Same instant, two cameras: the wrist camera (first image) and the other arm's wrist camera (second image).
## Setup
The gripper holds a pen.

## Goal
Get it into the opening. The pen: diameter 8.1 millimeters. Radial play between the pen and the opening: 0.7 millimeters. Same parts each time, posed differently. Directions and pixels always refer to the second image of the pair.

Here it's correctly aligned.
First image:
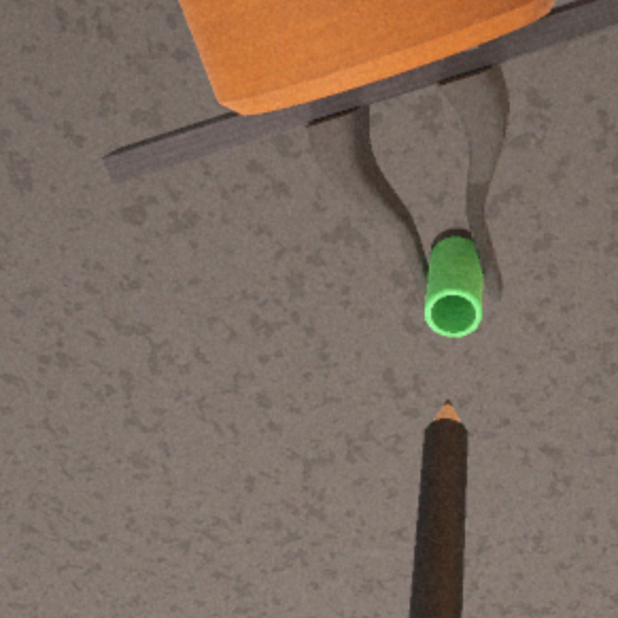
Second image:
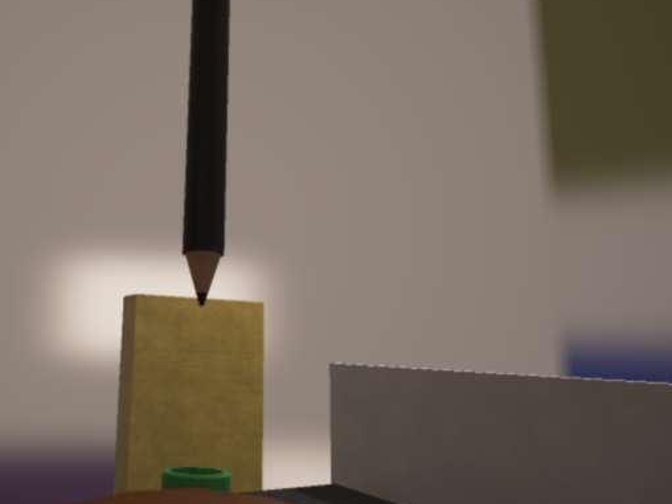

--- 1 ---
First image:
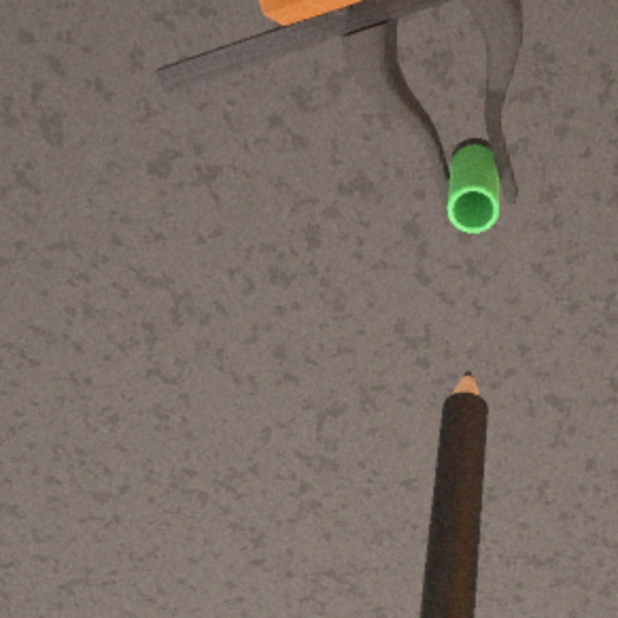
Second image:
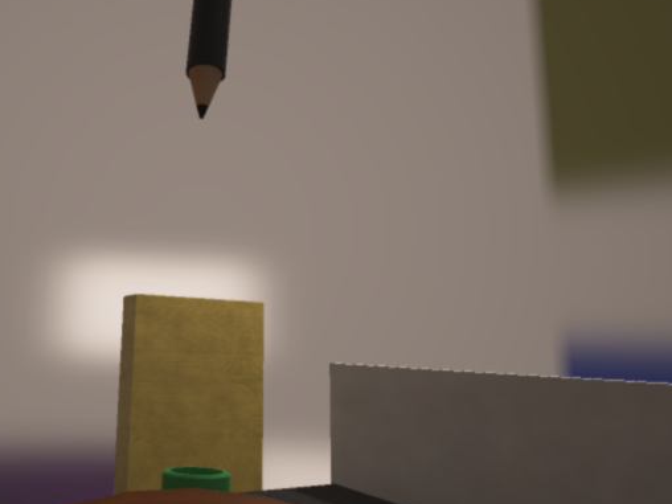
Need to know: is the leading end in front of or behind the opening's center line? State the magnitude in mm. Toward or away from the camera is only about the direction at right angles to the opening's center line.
2.7 mm in front

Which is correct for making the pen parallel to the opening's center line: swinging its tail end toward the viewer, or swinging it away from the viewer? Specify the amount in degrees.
3° toward
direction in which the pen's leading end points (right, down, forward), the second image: [-0.09, 0.95, -0.29]

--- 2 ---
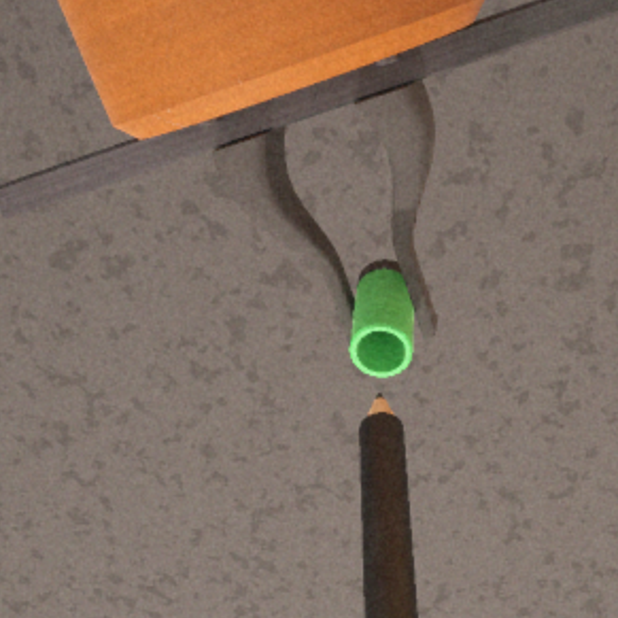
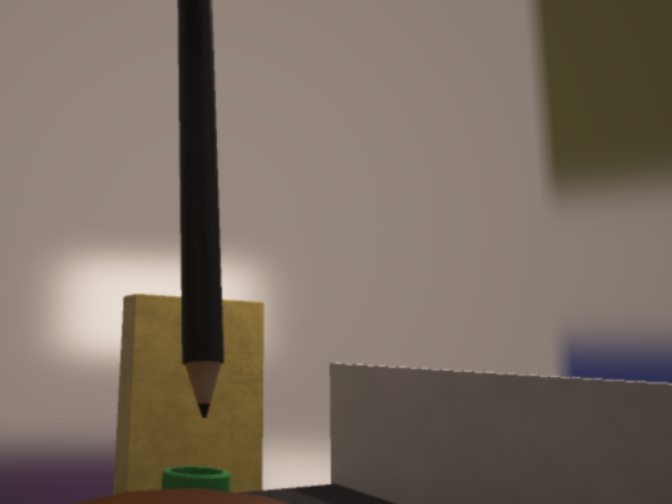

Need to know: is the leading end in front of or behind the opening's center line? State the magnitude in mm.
3.4 mm behind

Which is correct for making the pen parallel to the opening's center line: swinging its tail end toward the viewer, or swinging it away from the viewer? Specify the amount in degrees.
5° toward
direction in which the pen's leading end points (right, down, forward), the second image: [0.02, 0.95, -0.32]
